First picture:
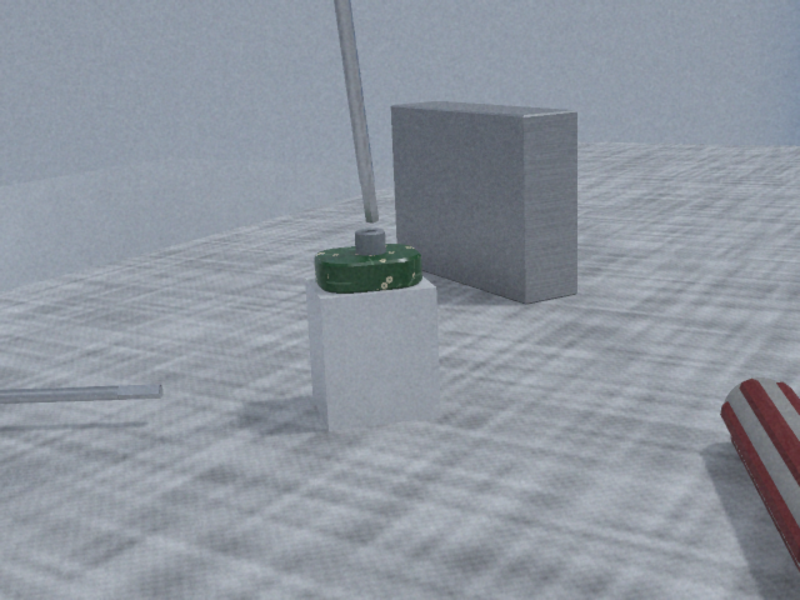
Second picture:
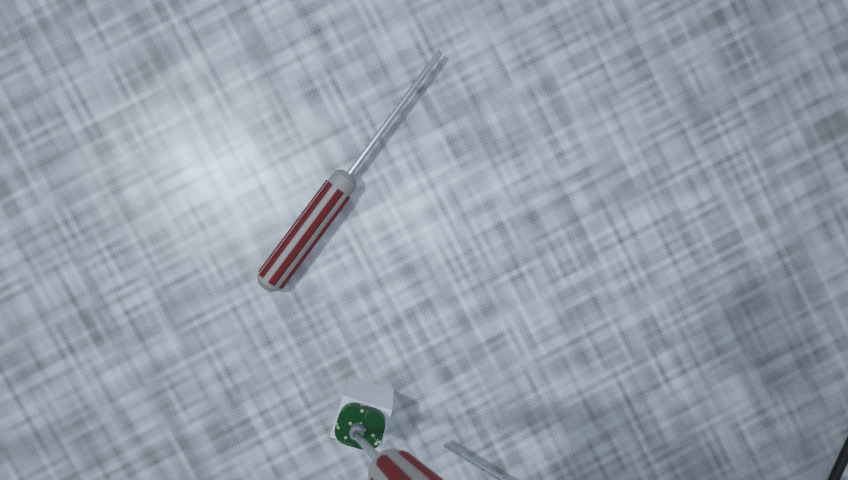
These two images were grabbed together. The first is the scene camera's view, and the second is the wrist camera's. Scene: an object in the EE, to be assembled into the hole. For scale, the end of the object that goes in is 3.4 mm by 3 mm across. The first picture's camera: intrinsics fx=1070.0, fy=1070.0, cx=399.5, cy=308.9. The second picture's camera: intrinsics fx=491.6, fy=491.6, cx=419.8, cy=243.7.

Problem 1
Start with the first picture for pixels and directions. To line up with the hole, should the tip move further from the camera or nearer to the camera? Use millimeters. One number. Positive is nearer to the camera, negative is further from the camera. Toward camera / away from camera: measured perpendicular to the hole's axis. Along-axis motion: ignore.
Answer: -1
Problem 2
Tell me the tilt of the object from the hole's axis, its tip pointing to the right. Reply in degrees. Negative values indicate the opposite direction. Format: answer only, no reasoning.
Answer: 4
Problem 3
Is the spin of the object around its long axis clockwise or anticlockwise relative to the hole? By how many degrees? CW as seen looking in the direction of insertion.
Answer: Unclear from this view: probably between 12 degrees clockwise and 21 degrees anticlockwise. A closer look or another angle would help.
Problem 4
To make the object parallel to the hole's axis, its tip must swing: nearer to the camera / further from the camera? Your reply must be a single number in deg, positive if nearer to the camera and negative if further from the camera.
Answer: 20
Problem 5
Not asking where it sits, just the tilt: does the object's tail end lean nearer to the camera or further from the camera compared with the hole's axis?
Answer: Nearer
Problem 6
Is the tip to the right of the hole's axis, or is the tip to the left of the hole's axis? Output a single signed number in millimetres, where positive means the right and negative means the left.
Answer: 1
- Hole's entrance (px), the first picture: [369, 230]
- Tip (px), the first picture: [372, 220]
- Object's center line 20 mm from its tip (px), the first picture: [361, 141]
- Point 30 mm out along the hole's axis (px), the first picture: [363, 99]
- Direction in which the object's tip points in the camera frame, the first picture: [0.11, 0.82, 0.56]
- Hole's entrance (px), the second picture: [356, 434]
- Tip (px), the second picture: [355, 434]
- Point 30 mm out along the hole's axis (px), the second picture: [349, 463]
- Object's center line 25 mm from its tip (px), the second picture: [362, 442]
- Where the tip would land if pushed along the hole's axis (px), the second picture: [355, 432]
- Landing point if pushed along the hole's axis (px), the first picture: [372, 231]
